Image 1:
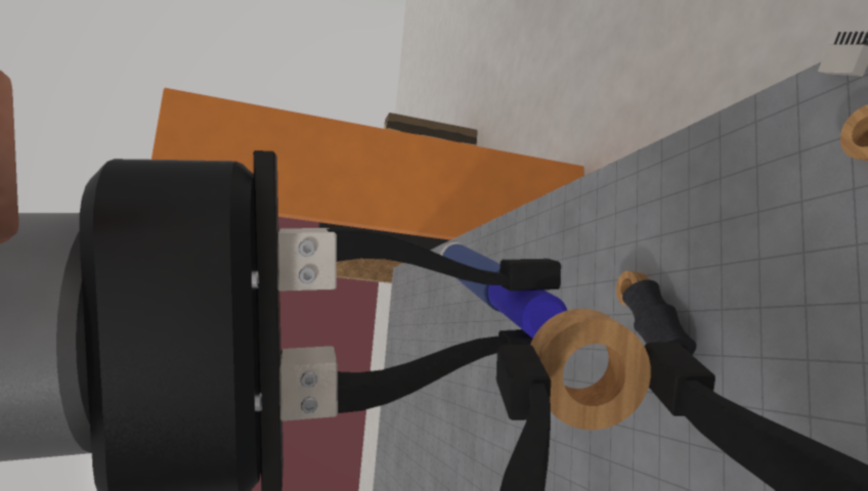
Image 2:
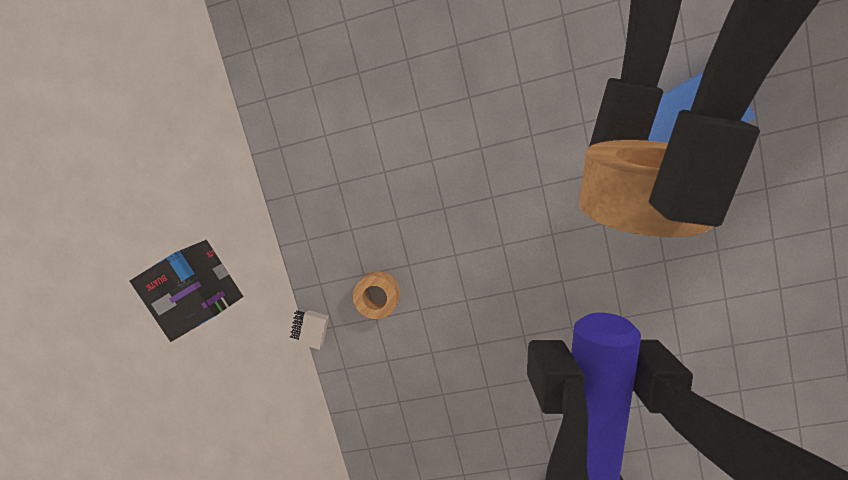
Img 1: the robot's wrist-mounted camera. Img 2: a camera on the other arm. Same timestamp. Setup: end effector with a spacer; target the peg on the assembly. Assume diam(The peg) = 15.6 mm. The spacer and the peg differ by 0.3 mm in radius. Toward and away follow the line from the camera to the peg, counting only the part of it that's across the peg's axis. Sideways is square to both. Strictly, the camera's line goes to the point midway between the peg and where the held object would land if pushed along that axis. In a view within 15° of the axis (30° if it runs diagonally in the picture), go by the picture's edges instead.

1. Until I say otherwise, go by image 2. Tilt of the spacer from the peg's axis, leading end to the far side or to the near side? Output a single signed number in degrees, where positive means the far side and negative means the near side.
6

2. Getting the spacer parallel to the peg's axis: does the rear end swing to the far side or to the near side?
far side

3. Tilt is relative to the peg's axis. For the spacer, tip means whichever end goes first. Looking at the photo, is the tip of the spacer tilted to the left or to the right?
To the left.
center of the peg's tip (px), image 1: x=547, y=319
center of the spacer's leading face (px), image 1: x=579, y=359
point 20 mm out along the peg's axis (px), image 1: x=572, y=335
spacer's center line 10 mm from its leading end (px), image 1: x=591, y=372
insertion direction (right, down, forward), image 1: [-0.15, -0.10, 0.98]
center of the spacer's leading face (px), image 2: x=644, y=211
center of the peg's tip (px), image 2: x=607, y=323
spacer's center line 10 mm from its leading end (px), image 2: x=652, y=168
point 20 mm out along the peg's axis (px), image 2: x=617, y=245
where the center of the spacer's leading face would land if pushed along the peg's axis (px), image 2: x=628, y=325
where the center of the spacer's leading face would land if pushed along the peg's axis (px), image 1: x=543, y=332
